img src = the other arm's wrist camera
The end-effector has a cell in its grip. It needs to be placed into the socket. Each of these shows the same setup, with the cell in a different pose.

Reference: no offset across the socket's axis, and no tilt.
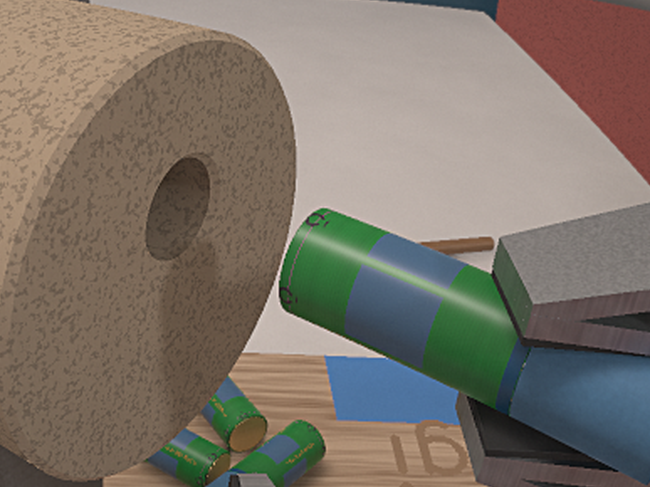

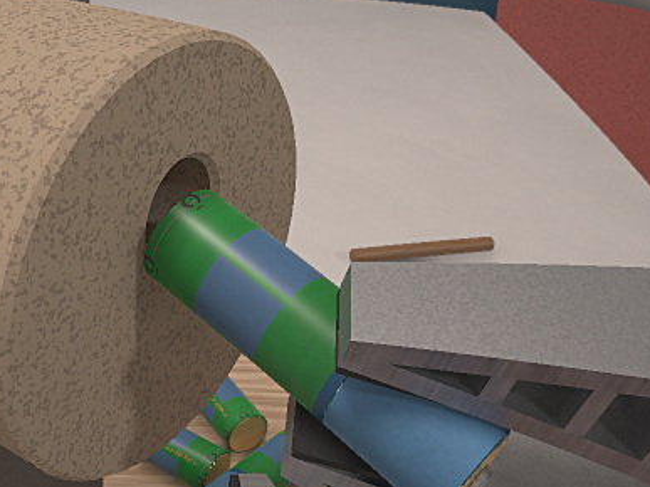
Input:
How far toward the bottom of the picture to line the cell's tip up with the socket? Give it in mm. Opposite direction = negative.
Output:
-2.8

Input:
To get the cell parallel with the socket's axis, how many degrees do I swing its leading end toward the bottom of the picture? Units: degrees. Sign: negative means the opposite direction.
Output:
15

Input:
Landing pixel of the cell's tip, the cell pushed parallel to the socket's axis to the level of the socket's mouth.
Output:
(169, 228)

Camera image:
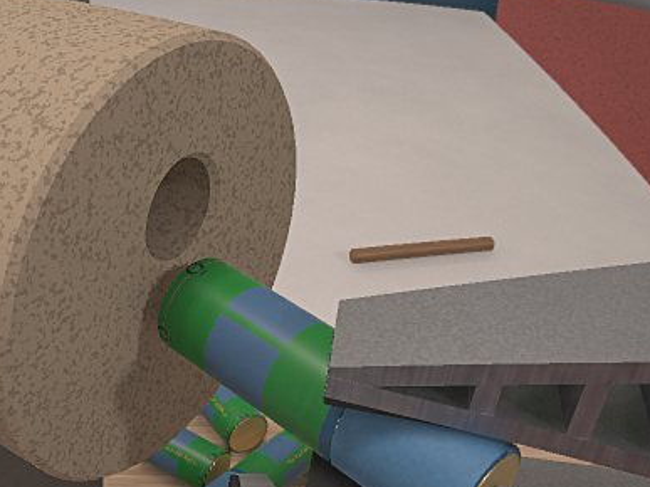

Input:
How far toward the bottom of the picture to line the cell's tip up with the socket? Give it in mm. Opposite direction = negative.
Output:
-11.2

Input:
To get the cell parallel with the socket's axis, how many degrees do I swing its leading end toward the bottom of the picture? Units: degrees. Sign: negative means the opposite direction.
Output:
7

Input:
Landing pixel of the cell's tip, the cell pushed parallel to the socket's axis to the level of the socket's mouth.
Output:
(171, 292)

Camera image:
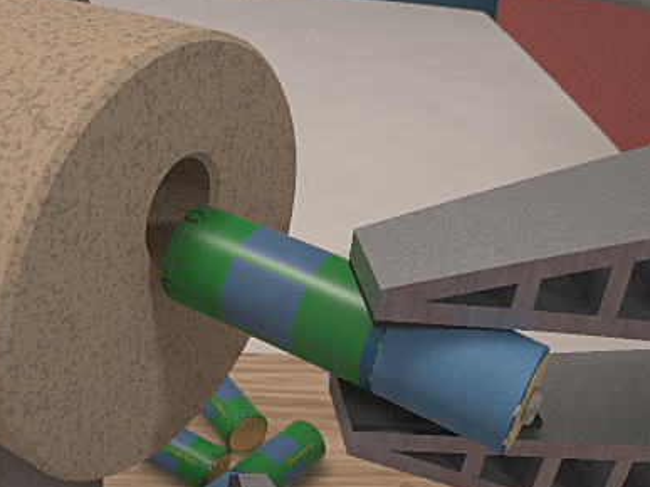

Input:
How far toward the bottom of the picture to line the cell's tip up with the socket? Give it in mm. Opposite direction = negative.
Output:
-5.0

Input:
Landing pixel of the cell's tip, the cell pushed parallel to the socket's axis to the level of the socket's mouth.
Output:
(179, 248)

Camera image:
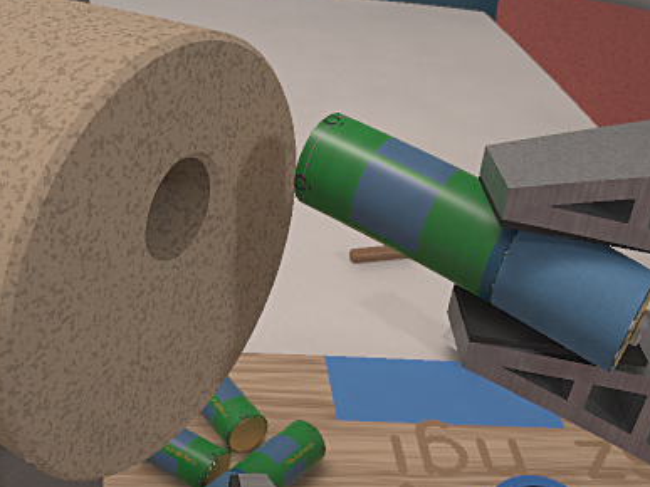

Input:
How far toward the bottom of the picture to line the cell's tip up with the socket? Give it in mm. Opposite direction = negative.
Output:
13.8

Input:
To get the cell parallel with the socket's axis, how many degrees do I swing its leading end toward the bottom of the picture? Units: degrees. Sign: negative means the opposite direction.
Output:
6

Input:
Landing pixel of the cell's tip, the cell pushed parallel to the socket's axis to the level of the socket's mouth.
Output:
(260, 137)
